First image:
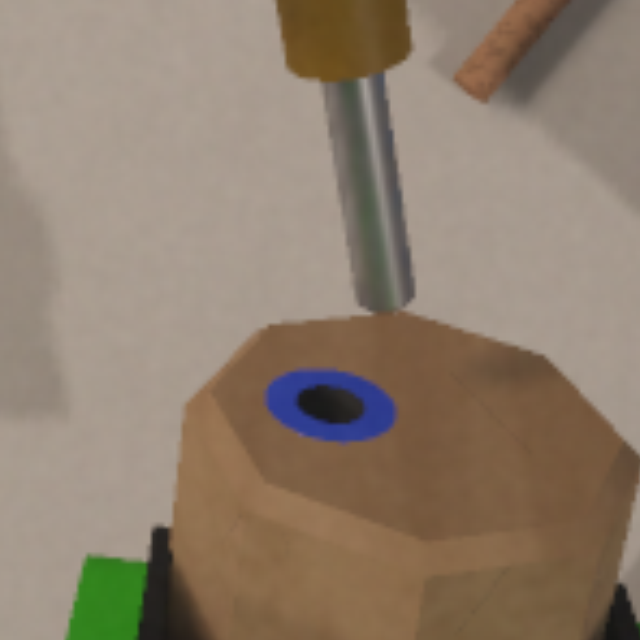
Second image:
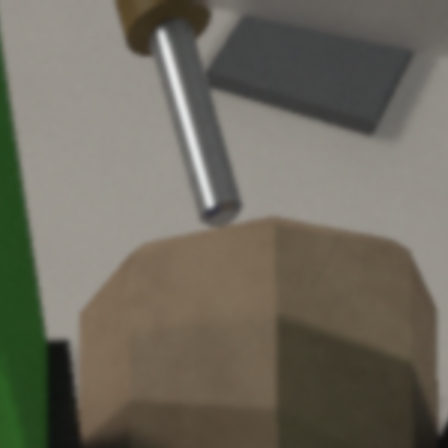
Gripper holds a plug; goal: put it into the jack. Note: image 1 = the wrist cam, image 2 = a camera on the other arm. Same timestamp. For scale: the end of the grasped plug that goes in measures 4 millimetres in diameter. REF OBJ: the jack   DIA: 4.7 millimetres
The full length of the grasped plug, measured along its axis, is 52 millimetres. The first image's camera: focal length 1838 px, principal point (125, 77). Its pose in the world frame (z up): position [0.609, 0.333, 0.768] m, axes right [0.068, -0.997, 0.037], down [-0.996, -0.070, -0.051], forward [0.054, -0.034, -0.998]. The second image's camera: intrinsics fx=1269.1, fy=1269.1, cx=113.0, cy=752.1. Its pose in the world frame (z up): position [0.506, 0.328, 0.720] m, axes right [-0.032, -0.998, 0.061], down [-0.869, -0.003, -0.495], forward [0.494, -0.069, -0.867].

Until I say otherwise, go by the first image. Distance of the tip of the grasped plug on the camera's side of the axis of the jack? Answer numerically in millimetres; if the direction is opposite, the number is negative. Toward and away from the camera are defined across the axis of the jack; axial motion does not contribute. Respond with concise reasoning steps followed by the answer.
The first image: tip at (386, 303), jack at (330, 404)
The second image: tip at (222, 219), jack at (191, 295)
Let g be the gap along the axis, d the offset away from the first image's camera, and s the offset to the right in the first image
s ≈ 2.7 mm
In the first image it looks 7.1 mm out along the axis: 0.85 g + 0.53 d - 0.01 s = 7.1
In the second image it looks 6.2 mm out along the axis: 0.92 g - 0.4 d + 0.02 s = 6.2
Solving: g = 7.4 mm, d = 1.6 mm
Answer: -1.6

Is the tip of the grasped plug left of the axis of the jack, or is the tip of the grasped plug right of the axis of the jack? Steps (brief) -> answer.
Tip at (386, 303), jack at (330, 404)
Gap along the axis ≈ 7.4 mm
Pushed straight in, it lands at (372, 398)
Its miss has a component of 40.6 px right
Scale that way ≈ 15.03 px/mm
Offset = 40.6 / 15.03 = 2.7 mm
Answer: right

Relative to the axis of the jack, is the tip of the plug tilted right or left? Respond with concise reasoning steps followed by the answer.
Tip at (386, 303)
10 mm back along its center line: (366, 168)
If it were straight, that would be at (407, 166)
The difference has a component of 40.7 px left
At about 15.81 px/mm, that's 40.7 / 15.81 = 2.6 mm
Its tail end leans asin(2.6 / 10) = 15° that way, so its tip points right
Answer: right
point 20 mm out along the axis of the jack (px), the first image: (369, 133)
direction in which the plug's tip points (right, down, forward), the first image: [0.19, 0.91, 0.38]
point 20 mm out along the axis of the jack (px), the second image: (190, 73)
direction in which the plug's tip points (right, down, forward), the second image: [0.26, 0.96, -0.05]
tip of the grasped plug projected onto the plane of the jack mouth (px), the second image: (223, 301)
